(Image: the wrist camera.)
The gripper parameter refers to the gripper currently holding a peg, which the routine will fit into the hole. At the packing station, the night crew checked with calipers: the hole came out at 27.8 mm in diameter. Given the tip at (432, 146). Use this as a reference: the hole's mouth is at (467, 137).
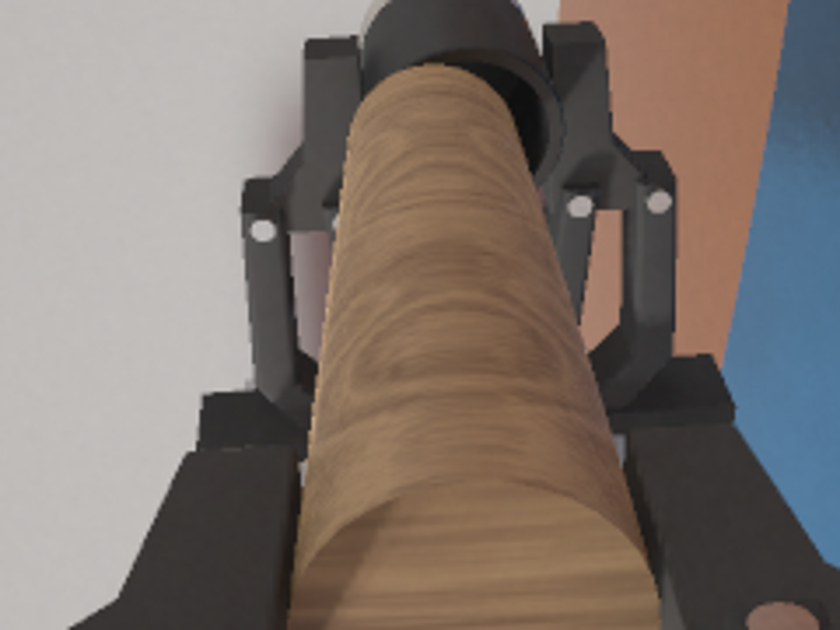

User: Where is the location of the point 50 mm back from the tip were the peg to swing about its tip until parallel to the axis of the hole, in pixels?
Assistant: (466, 328)
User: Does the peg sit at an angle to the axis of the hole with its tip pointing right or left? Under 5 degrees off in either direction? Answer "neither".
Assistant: neither
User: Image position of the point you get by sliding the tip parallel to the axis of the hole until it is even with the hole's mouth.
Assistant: (431, 138)
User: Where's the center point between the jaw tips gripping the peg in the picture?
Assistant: (463, 491)
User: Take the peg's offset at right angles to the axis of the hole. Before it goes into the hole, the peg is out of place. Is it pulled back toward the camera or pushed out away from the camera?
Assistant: Pulled back
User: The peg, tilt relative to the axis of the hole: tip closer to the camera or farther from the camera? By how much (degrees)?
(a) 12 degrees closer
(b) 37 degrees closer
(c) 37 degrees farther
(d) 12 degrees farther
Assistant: d
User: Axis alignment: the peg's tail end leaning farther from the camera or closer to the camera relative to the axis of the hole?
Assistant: closer
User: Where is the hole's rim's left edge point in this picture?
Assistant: (385, 154)
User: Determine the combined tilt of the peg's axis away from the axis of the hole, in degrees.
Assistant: 12 degrees
